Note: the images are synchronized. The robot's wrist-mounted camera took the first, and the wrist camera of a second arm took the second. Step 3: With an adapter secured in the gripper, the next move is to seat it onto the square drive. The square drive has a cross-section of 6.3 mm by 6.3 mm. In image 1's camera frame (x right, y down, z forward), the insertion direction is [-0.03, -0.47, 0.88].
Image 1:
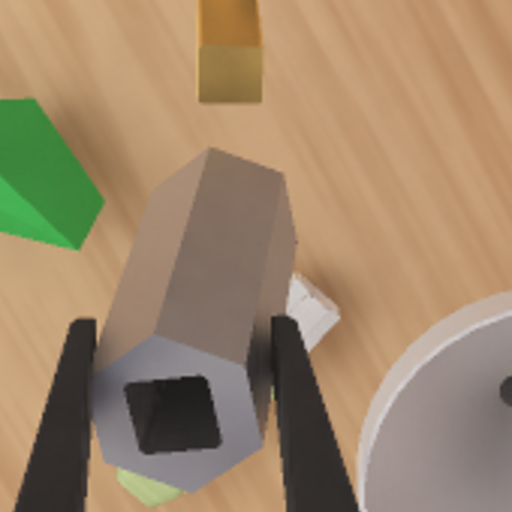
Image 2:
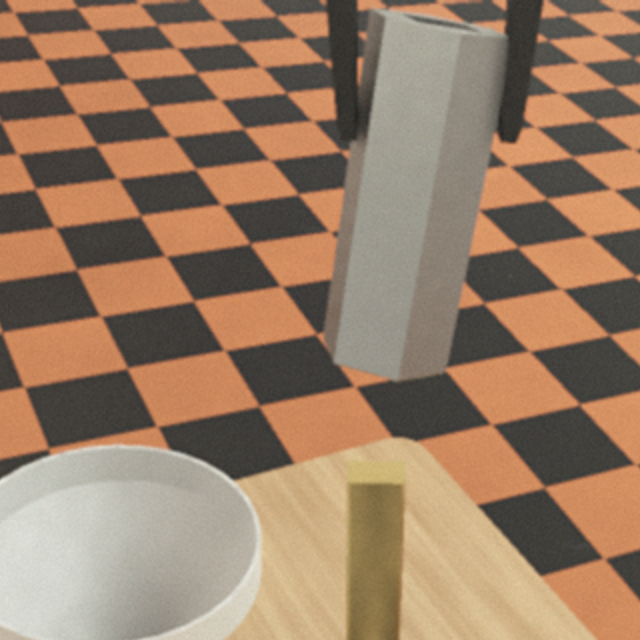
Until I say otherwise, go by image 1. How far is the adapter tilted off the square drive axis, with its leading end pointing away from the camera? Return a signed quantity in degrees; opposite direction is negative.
3
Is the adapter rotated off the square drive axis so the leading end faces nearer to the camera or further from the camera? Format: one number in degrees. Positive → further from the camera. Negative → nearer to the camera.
3
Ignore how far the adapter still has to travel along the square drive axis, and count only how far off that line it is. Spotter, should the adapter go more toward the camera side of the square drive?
Yes
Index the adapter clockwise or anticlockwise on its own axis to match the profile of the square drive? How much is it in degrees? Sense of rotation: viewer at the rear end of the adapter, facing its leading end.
Clockwise, 12°
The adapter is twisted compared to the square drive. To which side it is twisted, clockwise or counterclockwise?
Counterclockwise
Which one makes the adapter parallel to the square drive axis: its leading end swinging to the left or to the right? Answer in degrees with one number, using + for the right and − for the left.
-8
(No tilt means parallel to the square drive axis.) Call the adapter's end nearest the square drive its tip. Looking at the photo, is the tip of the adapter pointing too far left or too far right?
It's pointing too far right.
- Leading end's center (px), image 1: [225, 214]
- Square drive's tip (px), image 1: [230, 75]
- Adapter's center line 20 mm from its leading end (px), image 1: [197, 320]
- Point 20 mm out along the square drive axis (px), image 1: [236, 172]
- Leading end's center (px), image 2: [383, 357]
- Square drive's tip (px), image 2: [376, 471]
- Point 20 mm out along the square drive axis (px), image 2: [380, 289]
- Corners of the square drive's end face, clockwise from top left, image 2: [348, 460], [404, 461], [405, 483], [346, 482]
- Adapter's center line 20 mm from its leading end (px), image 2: [414, 175]
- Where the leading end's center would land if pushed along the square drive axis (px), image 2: [381, 438]
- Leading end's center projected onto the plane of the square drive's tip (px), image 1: [223, 165]
